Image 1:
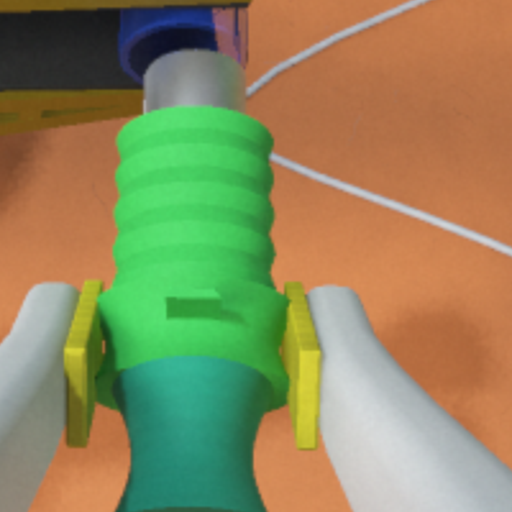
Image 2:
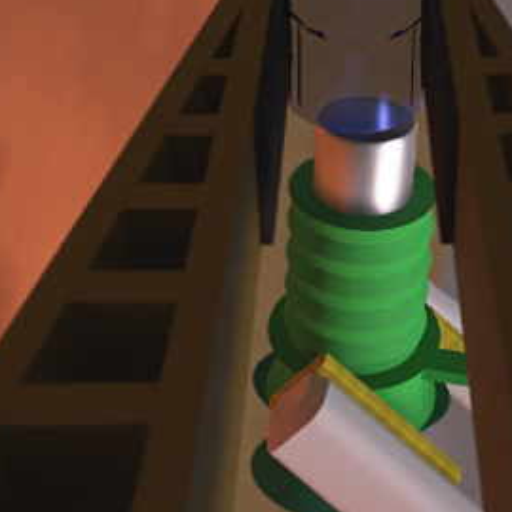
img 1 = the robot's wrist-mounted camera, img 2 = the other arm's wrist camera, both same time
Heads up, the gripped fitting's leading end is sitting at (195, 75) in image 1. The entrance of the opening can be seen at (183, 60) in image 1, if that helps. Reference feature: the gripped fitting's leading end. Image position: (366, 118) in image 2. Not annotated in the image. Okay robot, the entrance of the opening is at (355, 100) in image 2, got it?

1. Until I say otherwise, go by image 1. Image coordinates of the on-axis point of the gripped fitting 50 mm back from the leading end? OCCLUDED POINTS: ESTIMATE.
(192, 423)
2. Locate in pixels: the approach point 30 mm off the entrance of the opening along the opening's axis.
(183, 250)
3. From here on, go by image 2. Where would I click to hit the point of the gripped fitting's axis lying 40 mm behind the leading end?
(352, 352)
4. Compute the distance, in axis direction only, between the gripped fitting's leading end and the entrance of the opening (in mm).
3.6 mm
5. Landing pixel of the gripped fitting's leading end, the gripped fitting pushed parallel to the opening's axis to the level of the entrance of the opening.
(367, 96)
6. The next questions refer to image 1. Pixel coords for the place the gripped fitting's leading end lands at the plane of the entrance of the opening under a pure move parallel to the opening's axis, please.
(195, 54)
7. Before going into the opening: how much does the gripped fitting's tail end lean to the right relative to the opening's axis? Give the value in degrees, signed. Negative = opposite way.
-1
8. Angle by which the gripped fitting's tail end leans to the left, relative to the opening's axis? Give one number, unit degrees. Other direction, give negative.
+1
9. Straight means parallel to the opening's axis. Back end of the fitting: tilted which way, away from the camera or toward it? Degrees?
Away from the camera, 2°
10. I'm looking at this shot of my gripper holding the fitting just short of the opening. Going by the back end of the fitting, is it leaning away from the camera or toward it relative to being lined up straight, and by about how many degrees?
Away from the camera, 2°
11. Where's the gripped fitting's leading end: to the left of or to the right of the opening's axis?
Right
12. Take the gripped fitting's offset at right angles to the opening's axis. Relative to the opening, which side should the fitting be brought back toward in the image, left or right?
Left
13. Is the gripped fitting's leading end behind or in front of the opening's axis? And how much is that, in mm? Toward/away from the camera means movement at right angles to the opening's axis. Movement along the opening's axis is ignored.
In front, 1.4 mm
